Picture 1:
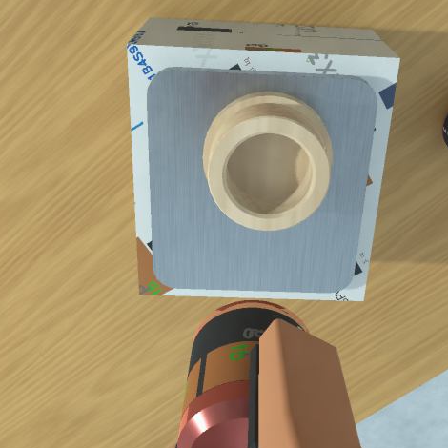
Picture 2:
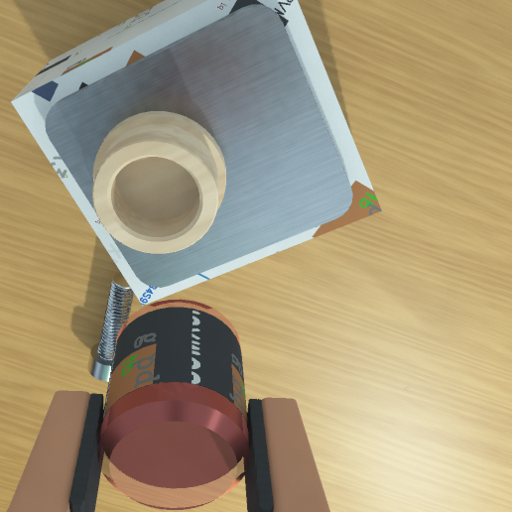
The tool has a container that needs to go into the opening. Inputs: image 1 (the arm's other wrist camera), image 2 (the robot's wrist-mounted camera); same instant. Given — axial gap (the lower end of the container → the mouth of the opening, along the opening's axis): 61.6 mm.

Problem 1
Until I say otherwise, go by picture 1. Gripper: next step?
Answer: Move the container 5.4 mm right and 9.2 mm toward the camera. Then guide it straight in.
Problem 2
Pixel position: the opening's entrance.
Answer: (269, 176)
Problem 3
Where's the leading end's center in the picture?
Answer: (253, 342)
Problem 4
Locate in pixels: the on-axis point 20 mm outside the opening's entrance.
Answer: (271, 207)
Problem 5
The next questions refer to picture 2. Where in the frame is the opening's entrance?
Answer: (154, 199)
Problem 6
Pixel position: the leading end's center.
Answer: (178, 344)
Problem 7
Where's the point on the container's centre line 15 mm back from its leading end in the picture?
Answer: (176, 401)
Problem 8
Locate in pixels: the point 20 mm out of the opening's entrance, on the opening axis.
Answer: (146, 235)
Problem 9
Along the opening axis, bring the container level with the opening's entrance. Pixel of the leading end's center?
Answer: (194, 199)
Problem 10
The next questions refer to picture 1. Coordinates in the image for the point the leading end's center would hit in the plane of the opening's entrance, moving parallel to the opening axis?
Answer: (251, 207)
